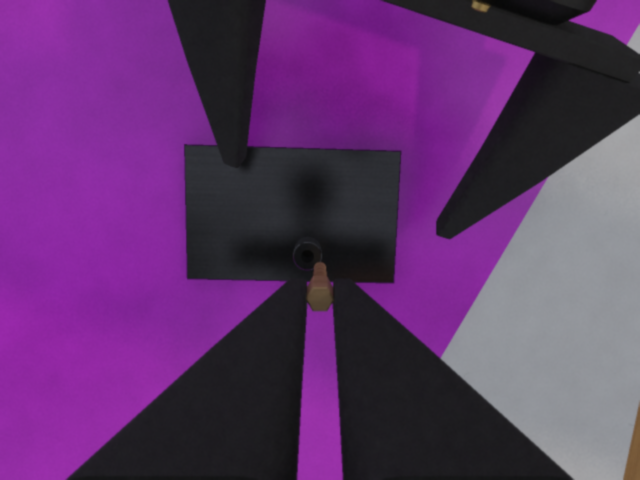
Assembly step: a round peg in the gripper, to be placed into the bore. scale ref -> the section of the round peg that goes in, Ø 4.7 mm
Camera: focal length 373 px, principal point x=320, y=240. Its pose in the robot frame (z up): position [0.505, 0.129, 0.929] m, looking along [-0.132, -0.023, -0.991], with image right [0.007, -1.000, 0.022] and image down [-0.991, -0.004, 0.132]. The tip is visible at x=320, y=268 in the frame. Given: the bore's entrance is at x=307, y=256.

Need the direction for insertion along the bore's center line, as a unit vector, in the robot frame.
[0.00, 0.00, -1.00]
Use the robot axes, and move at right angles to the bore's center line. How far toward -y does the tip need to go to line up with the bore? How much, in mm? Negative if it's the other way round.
-5
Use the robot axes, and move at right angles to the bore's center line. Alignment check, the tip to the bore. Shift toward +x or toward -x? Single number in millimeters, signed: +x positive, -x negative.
4
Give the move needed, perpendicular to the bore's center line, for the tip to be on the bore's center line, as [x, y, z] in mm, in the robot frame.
[4.3, 4.9, 0.0]
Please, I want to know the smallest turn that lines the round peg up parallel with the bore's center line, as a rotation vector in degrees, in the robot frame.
[1, 1, 0]
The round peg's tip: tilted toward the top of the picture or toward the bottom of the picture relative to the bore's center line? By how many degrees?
1 degree up
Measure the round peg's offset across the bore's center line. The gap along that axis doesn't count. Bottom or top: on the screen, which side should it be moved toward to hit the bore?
top
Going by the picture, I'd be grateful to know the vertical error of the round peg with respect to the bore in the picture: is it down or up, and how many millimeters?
Down, 4 mm
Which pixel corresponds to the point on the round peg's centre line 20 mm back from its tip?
x=320, y=281
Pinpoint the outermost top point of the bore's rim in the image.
x=307, y=249
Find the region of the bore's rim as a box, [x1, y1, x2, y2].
[300, 249, 314, 262]
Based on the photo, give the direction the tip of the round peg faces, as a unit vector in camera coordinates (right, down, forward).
[0.00, -0.14, 0.99]
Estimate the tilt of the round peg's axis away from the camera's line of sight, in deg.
12
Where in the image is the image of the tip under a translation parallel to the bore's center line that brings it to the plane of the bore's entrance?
x=319, y=267
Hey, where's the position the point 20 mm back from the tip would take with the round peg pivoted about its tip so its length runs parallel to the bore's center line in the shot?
x=321, y=280
